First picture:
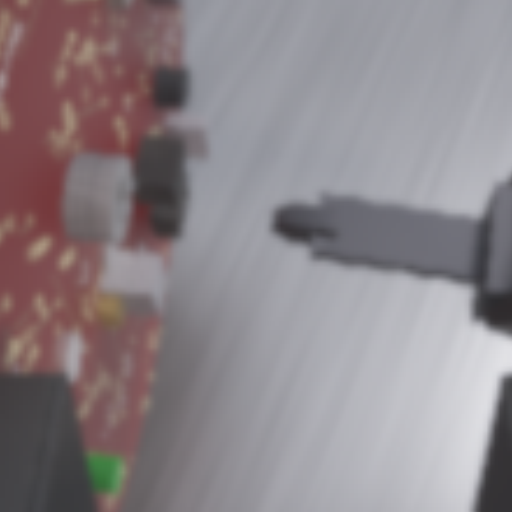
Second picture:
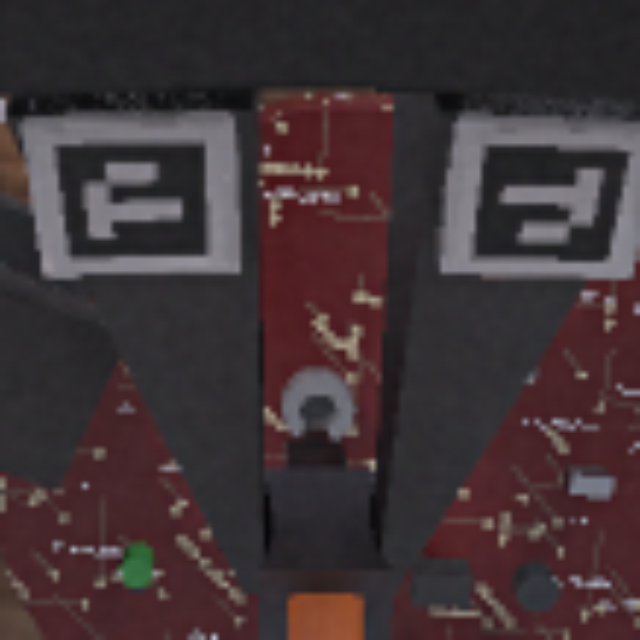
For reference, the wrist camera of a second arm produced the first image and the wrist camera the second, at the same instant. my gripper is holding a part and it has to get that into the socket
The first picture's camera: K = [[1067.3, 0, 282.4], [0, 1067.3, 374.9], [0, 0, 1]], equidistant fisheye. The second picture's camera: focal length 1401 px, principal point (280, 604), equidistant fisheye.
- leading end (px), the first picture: (272, 219)
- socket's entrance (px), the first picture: (121, 200)
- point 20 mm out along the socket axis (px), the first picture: (268, 213)
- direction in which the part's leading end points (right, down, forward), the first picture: [-0.99, -0.16, 0.03]
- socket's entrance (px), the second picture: (318, 412)
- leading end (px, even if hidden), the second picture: (313, 436)
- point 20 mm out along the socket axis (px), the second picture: (327, 451)
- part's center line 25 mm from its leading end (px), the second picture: (317, 501)
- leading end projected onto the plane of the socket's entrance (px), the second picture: (305, 396)
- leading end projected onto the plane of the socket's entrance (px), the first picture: (115, 205)
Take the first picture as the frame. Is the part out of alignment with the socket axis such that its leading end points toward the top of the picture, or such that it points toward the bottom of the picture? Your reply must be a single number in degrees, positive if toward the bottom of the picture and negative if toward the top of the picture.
-3
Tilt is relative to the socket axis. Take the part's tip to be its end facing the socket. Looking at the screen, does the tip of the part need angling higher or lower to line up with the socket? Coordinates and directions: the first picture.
Lower
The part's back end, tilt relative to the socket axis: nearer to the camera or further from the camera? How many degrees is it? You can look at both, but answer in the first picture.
1 deg further
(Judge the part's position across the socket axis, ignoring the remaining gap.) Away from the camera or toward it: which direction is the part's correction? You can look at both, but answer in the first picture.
Away from the camera.
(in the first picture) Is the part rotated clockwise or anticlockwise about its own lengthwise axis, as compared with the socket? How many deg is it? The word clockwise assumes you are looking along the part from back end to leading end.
Unclear from this view: somewhere between 20 deg clockwise and 20 deg anticlockwise. I'd look again from closer, or from another side.
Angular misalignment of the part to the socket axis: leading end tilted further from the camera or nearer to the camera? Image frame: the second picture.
nearer
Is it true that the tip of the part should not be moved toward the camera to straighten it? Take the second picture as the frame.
Yes
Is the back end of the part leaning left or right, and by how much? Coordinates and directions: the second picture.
Left, 3°
